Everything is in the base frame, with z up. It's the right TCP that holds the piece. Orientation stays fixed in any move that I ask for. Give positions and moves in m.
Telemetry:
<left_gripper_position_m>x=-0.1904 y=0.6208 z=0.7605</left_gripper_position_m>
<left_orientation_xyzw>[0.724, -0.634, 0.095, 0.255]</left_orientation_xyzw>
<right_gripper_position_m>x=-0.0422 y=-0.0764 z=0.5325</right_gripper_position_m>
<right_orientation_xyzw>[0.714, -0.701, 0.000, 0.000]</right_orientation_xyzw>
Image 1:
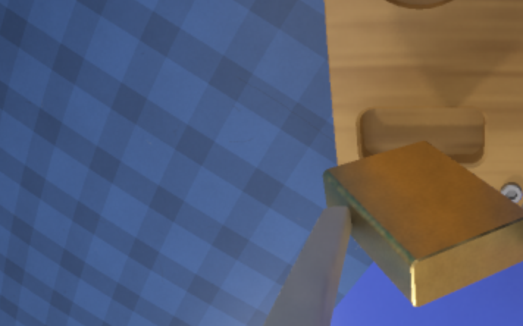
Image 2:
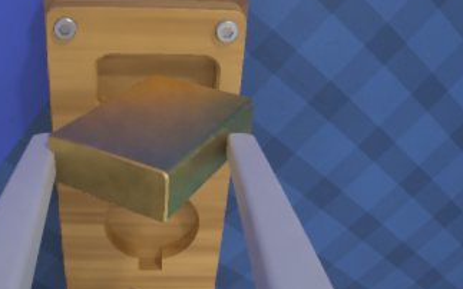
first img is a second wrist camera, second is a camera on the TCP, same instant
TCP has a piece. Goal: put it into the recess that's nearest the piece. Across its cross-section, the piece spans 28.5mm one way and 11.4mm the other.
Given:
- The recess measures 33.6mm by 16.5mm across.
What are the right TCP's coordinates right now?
x=-0.0422 y=-0.0764 z=0.5325
